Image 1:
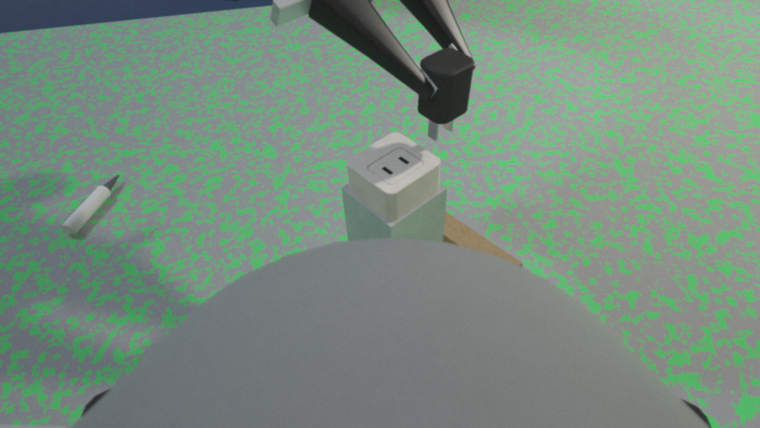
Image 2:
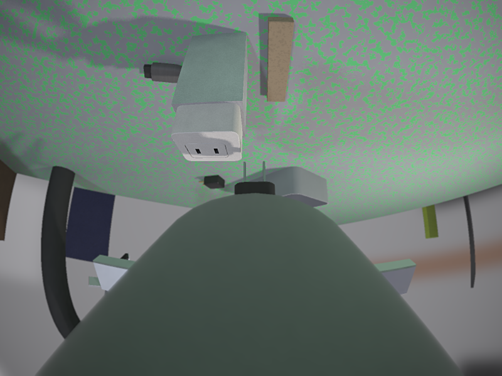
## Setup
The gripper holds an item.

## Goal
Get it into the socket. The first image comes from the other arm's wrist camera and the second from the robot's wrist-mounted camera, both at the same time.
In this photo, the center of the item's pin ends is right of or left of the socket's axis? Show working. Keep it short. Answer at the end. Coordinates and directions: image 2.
Tip at (254, 162), socket at (207, 151)
Gap along the axis ≈ 7.1 mm
Pushed straight in, it lands at (254, 153)
Its miss has a component of 47.4 px right
Scale that way ≈ 1.48 px/mm
Offset = 47.4 / 1.48 = 32.0 mm
=> right
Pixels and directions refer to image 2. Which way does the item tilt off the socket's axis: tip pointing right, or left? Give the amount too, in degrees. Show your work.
Tip at (254, 162)
10 mm back along its center line: (254, 177)
If it were straight, that would be at (254, 176)
The difference has a component of 0.5 px right
At about 1.52 px/mm, that's 0.5 / 1.52 = 0.3 mm
Its back end leans asin(0.3 / 10) = 2° that way, so its tip points left
=> left, 2°
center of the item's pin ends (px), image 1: (439, 134)
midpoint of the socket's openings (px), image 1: (395, 165)
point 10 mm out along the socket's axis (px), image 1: (395, 151)
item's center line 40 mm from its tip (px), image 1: (446, 73)
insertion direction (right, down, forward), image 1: [0.03, 0.69, 0.72]
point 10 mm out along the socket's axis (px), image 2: (205, 164)
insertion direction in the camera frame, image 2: [0.02, -0.95, 0.32]
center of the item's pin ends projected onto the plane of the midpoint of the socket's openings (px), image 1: (439, 143)
